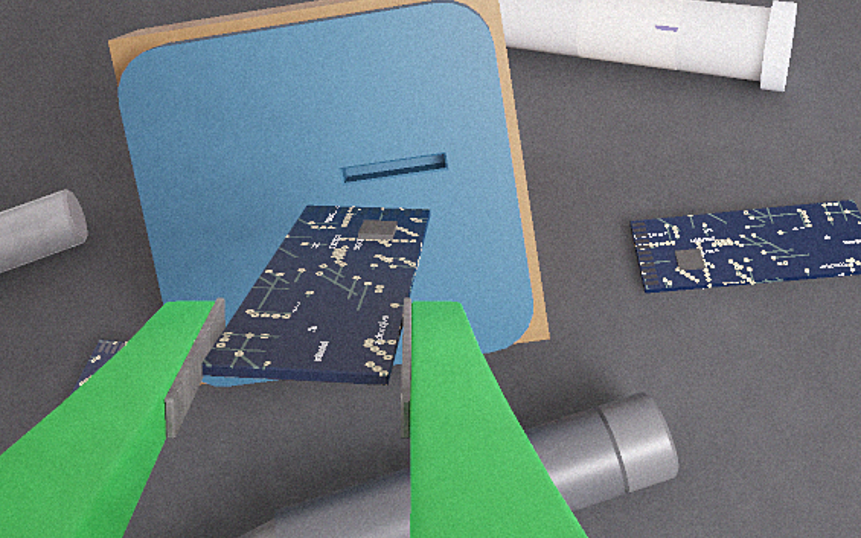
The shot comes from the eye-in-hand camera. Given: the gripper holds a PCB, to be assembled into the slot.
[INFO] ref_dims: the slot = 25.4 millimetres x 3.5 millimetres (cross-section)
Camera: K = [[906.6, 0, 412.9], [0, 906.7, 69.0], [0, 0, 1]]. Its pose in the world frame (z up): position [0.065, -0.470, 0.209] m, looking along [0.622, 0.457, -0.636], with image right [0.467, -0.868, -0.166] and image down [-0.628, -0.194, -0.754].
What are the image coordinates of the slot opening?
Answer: (393, 169)

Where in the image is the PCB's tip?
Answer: (368, 210)

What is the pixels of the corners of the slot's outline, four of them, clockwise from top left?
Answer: (341, 169), (443, 154), (446, 168), (344, 183)

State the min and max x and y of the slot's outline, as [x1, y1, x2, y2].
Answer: [341, 154, 446, 183]

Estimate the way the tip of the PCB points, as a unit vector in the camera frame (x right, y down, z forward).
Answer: [0.10, -0.18, 0.98]

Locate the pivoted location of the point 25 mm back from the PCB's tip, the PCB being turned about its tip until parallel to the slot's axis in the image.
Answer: (353, 260)

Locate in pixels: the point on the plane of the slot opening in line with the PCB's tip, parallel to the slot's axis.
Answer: (388, 144)

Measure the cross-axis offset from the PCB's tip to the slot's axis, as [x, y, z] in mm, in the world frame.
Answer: [-2.6, -1.7, -5.4]

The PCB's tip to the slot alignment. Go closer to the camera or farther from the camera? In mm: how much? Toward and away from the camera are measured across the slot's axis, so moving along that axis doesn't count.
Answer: 5.6 mm farther

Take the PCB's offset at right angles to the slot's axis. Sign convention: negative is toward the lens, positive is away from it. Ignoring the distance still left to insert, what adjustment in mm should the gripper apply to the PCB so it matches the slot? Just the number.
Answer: 5.6

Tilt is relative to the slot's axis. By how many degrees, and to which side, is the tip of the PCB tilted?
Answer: 3° to the right

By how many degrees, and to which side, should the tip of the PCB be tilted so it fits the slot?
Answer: 3° to the left

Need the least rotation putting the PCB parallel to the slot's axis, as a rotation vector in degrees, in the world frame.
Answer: [1, 1, 3]

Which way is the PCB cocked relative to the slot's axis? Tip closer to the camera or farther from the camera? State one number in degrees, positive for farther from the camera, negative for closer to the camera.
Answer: -1

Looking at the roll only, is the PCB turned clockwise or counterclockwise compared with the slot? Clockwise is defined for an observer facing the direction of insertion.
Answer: Clockwise
